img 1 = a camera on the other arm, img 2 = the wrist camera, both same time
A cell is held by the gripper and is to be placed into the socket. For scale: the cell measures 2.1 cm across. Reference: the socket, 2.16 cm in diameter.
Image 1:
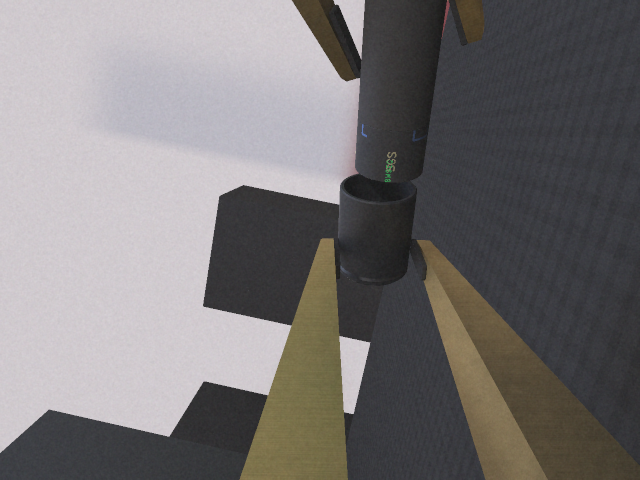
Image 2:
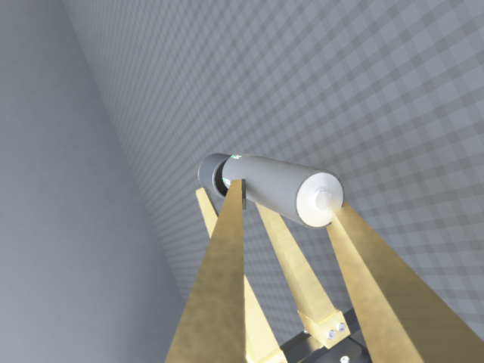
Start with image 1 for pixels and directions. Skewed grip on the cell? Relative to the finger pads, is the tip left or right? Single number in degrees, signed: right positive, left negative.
-22
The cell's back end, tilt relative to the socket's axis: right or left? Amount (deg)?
right, 1°
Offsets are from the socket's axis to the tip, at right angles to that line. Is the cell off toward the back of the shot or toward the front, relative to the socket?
Toward the back
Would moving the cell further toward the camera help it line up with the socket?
Yes
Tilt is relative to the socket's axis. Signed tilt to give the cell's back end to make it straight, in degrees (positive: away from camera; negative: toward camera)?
+2°
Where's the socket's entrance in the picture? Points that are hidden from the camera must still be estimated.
(378, 186)
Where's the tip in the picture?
(388, 168)
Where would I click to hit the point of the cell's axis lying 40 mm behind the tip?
(402, 31)
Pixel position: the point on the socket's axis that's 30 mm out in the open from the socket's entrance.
(386, 89)
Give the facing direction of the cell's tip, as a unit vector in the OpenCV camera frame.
[-0.01, 0.84, 0.54]
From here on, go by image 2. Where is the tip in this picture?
(241, 173)
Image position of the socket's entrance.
(234, 178)
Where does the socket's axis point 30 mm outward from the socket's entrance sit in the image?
(257, 186)
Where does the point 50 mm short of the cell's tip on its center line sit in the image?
(290, 189)
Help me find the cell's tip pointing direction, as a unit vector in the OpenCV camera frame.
[-0.39, -0.15, 0.91]
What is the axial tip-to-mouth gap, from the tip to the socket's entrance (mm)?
5.1 mm
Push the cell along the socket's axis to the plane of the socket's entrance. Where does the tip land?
(237, 172)
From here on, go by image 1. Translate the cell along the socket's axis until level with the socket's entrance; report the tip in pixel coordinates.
(387, 183)
